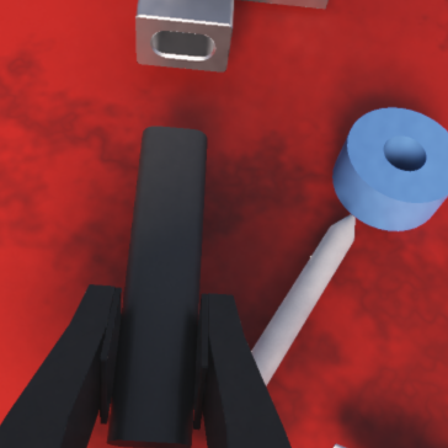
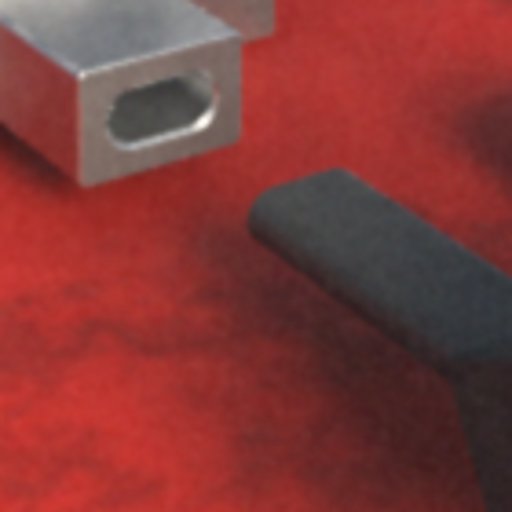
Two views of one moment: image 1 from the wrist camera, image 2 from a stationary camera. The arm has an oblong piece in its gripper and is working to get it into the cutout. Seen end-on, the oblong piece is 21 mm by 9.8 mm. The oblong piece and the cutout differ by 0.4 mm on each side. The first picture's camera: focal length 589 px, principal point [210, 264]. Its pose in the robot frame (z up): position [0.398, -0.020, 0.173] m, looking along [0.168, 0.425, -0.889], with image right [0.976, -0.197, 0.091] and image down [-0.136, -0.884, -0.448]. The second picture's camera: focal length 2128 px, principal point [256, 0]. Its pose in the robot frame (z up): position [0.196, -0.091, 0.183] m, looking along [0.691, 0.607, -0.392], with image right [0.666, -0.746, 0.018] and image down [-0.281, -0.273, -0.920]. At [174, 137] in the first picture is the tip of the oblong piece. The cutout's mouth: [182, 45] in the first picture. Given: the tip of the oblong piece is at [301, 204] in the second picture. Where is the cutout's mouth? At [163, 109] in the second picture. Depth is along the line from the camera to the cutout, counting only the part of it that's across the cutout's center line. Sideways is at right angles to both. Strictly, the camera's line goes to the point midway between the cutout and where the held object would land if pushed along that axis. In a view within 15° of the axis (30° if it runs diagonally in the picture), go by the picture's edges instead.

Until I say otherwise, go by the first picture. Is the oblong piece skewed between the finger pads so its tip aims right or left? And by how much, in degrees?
0°

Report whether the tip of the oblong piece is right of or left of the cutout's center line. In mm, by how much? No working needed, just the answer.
0 mm
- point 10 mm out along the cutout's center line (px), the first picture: [181, 66]
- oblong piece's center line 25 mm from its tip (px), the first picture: [169, 203]
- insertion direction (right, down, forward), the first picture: [0.04, -0.89, 0.45]
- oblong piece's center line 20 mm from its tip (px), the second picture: [378, 258]
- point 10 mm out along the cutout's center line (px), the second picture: [194, 131]
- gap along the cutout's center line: 41 mm
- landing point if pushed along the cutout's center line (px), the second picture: [162, 108]
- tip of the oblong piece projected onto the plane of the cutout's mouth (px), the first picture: [182, 45]

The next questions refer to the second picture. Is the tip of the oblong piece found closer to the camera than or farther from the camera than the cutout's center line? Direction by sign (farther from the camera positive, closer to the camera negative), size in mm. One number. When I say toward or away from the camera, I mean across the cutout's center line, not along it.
0
